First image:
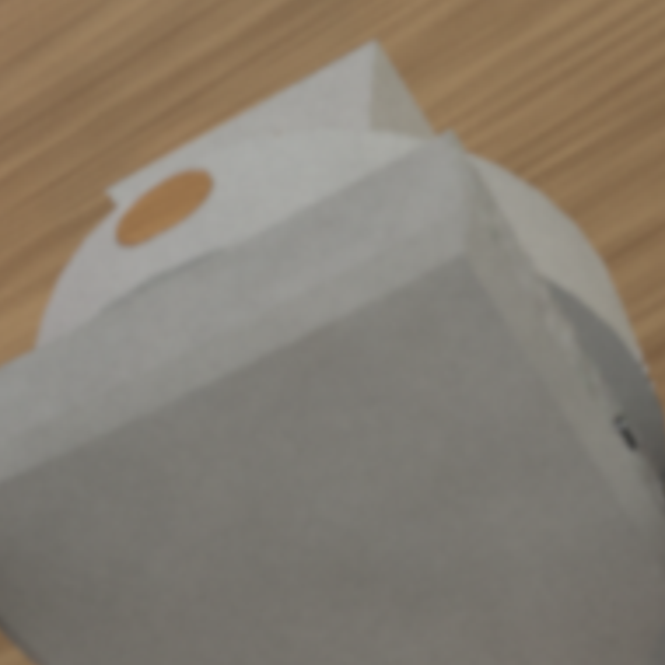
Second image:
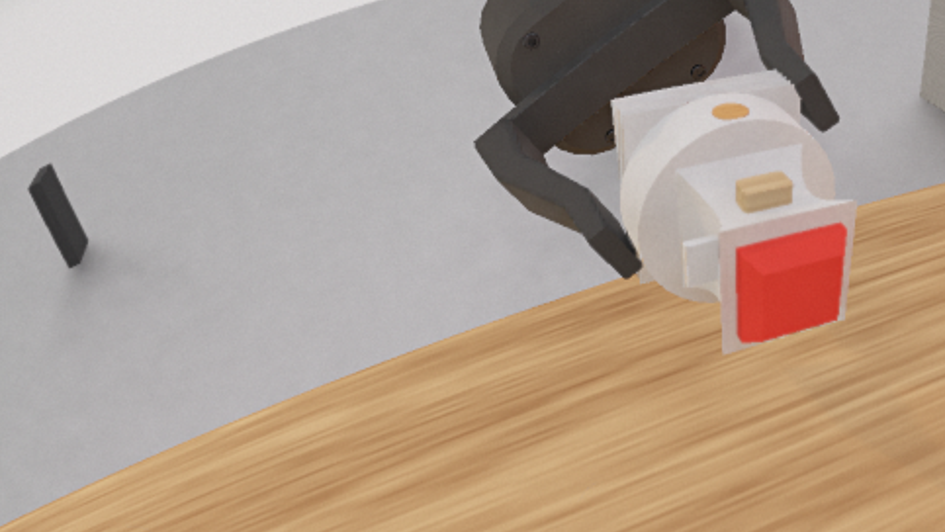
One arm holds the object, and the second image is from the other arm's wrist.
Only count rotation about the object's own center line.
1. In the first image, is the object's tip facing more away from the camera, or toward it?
away
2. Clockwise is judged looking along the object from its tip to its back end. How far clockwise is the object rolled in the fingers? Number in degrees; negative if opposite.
29
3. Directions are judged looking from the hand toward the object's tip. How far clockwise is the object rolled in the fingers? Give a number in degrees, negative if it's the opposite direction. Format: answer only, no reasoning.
-29
